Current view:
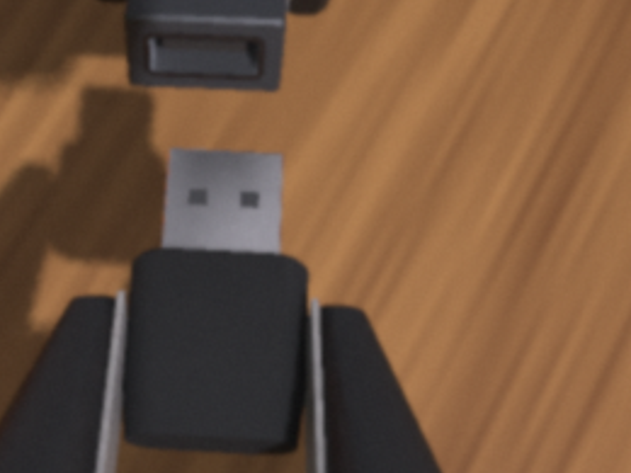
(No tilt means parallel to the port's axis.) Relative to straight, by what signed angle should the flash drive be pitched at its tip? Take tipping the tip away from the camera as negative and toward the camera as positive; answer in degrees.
-13.1°
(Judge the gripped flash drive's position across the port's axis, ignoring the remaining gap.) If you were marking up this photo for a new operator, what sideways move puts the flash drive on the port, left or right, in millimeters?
Left, 3.0 mm
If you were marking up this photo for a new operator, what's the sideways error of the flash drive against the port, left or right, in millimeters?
Right, 3.0 mm
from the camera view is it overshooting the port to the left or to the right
to the right
